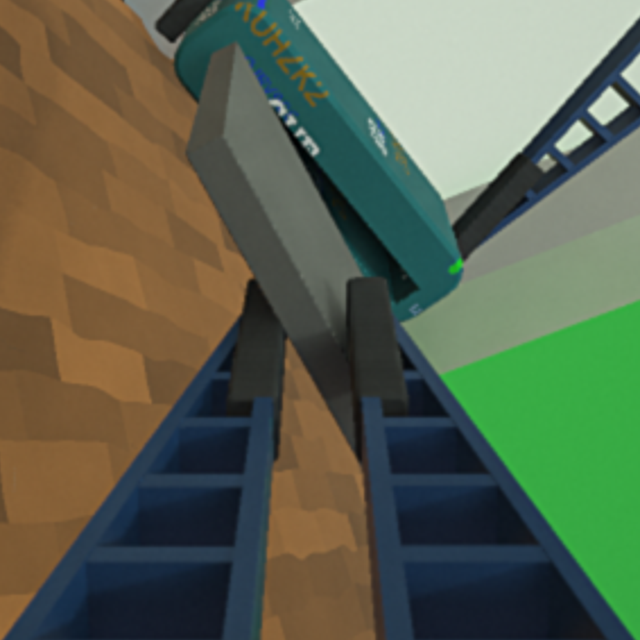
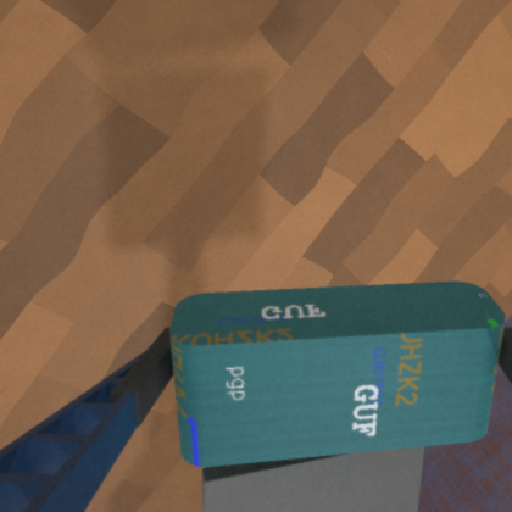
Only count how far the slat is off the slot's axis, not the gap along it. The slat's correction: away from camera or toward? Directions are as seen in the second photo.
Away from the camera.
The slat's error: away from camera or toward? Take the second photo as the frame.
Toward the camera.
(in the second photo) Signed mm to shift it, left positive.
-6 mm
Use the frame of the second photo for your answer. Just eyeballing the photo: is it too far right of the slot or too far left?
It's too far left.
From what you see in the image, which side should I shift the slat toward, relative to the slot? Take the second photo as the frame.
The right
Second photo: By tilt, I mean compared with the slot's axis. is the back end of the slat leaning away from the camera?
no
